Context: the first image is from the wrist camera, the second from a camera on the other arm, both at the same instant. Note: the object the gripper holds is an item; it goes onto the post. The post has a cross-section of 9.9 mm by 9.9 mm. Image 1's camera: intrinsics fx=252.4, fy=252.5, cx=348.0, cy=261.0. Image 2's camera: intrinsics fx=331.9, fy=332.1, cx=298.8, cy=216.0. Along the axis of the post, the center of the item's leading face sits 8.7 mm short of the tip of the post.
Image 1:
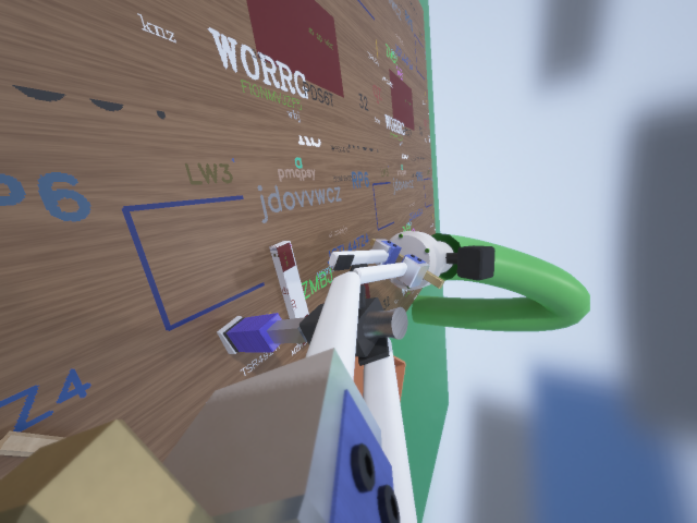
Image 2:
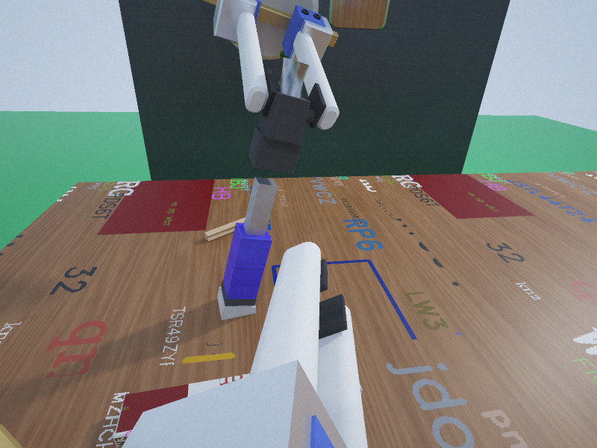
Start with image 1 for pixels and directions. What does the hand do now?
Turn the item 4° counterclockwise, as seen from its tail end. Then guide it straight on.

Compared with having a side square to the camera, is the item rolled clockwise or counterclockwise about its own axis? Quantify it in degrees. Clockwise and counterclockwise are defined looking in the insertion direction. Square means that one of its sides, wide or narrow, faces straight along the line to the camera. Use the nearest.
33° counterclockwise

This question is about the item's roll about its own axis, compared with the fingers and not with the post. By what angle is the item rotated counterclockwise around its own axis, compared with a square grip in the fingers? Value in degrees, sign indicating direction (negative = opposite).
-3

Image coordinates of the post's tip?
[307, 329]

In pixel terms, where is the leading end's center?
[318, 328]

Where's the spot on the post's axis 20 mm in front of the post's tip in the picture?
[333, 327]

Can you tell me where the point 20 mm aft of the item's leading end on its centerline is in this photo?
[346, 326]

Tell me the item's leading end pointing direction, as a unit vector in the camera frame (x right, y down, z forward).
[-0.77, 0.21, 0.60]

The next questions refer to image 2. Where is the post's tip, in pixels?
[266, 181]

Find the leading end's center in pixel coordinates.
[270, 165]

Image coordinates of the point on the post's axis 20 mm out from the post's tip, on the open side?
[276, 143]

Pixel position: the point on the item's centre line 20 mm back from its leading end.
[280, 125]

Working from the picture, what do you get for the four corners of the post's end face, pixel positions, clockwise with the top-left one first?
[255, 176], [273, 179], [278, 186], [259, 183]

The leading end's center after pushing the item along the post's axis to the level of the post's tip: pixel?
[266, 181]

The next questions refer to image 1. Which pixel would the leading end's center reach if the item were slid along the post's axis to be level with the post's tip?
[307, 329]
